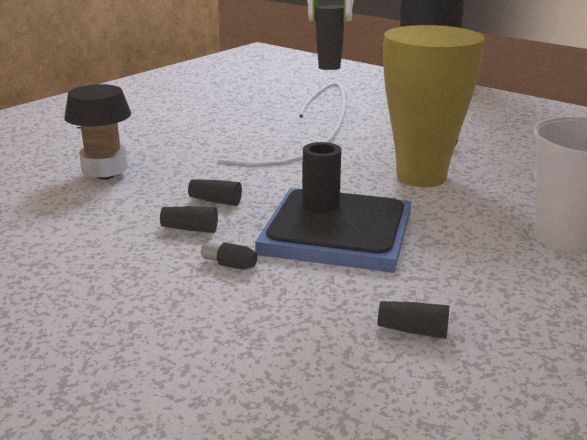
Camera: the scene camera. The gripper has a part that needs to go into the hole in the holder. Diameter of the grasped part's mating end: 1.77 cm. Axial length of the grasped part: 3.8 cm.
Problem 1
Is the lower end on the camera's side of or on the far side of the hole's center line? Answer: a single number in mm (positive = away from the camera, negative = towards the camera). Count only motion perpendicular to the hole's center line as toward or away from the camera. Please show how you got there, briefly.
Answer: Lower end at [329, 68], hole at [322, 148]
Gap along the axis ≈ 61.9 mm
Pushed straight in, it lands at [327, 156]
Its miss has a component of 7.6 px towards the camera
Scale that way ≈ 0.53 px/mm
Offset = 7.6 / 0.53 = 14.3 mm
Answer: -14.3
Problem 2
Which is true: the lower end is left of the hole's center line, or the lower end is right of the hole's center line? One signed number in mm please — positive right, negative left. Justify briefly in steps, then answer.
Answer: Lower end at [329, 68], hole at [322, 148]
Gap along the axis ≈ 61.9 mm
Pushed straight in, it lands at [327, 156]
Its miss has a component of 5.5 px right
Scale that way ≈ 1.43 px/mm
Offset = 5.5 / 1.43 = 3.8 mm
Answer: +3.8
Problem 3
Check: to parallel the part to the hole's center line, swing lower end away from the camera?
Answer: yes
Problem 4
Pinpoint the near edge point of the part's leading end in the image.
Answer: [329, 70]
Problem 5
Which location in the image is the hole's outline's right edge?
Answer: [335, 149]
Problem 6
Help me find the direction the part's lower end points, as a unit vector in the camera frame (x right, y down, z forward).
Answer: [0.01, 0.92, 0.38]
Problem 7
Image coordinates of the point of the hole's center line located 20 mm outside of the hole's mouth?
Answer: [322, 121]
